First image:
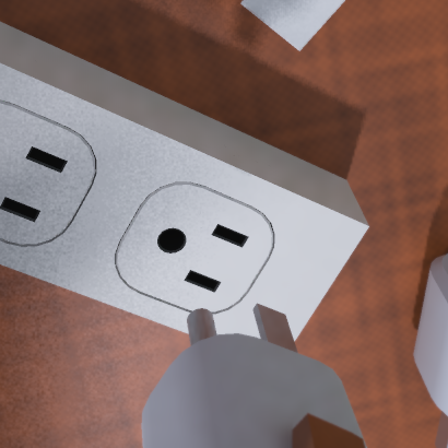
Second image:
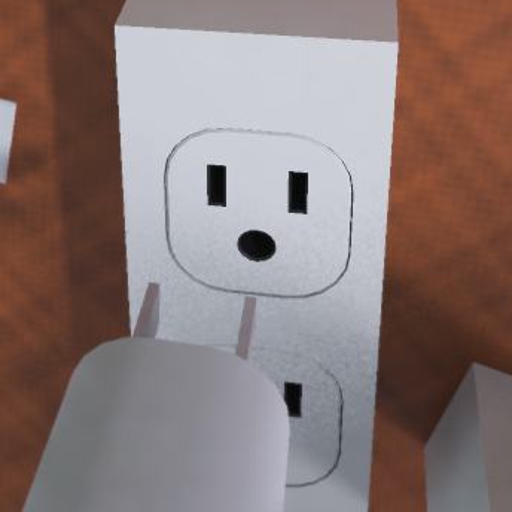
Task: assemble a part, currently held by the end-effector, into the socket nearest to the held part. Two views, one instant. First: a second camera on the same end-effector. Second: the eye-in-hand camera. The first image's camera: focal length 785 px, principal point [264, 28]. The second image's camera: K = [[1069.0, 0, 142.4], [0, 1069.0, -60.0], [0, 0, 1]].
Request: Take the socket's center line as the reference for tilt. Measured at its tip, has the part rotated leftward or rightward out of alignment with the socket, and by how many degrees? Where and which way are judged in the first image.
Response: Leftward, 3°
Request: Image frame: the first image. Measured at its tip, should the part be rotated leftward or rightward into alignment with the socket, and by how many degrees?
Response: Rightward, 3°
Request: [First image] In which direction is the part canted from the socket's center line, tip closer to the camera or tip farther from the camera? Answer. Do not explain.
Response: Closer
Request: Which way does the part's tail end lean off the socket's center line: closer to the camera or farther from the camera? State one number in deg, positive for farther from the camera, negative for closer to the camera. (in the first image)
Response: +2
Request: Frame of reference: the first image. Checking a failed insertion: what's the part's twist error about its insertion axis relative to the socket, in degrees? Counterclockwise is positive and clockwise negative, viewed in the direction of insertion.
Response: -2°
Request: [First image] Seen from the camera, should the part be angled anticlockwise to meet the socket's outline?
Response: Yes
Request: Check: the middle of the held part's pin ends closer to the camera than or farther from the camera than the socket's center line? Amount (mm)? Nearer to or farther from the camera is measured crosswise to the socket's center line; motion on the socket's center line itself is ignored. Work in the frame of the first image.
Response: Closer, 2.6 mm
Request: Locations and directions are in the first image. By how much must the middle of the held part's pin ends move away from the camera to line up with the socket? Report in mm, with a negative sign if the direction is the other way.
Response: +2.6
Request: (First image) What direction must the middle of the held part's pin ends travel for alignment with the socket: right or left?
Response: Left
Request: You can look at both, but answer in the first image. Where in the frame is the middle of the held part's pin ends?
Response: [227, 327]
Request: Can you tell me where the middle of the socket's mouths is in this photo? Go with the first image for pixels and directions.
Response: [195, 250]
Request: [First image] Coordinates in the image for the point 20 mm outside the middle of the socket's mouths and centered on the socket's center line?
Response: [201, 309]
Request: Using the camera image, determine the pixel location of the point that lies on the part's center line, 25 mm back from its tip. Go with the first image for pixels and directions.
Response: [252, 439]
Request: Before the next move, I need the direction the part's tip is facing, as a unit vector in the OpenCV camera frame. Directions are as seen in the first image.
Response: [-0.20, -0.33, 0.92]
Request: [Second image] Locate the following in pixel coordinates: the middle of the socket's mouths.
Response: [256, 216]
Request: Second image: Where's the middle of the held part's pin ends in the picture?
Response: [200, 339]
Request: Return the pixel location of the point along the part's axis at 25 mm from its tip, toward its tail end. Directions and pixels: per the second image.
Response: [167, 491]
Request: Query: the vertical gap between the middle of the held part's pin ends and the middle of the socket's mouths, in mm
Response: 29.7 mm
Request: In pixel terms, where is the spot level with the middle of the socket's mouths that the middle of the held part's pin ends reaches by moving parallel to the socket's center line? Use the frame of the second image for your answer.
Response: [227, 202]
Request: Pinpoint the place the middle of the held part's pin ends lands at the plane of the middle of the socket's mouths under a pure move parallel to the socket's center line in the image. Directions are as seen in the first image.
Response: [214, 237]
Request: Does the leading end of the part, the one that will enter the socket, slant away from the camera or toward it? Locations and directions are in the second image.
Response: away
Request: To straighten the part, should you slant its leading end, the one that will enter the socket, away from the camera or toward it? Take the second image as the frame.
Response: toward
